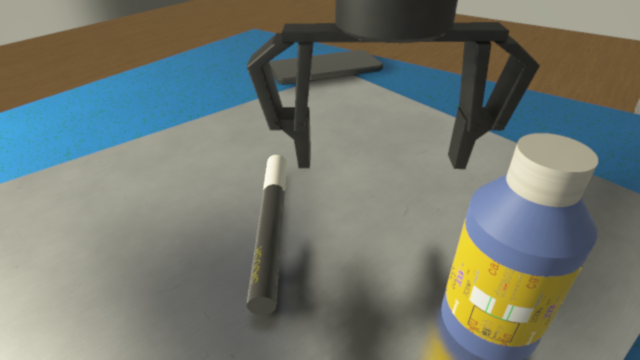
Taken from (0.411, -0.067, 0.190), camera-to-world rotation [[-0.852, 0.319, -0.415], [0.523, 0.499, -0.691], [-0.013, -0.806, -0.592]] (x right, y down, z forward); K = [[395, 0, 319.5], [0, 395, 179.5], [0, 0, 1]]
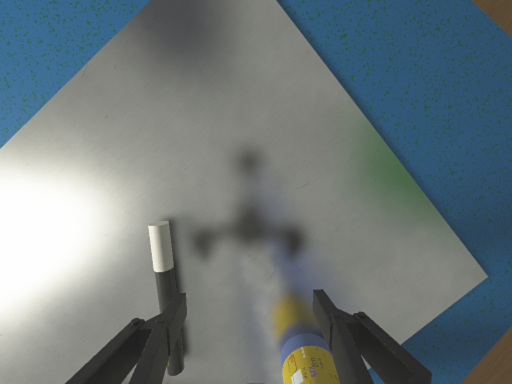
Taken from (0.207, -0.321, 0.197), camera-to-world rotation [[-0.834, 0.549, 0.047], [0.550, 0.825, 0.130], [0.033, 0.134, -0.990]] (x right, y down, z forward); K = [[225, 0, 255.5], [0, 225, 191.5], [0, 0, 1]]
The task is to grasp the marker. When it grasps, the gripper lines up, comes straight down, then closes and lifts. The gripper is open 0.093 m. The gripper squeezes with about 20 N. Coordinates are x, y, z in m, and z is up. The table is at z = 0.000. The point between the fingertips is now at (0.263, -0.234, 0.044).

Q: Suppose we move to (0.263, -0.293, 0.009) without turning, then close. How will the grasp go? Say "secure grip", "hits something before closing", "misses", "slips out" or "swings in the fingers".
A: hits something before closing

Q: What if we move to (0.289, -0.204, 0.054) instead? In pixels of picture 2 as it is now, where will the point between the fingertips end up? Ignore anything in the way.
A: (244, 361)

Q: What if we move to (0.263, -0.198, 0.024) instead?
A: (273, 320)

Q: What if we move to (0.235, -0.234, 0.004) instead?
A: (275, 258)
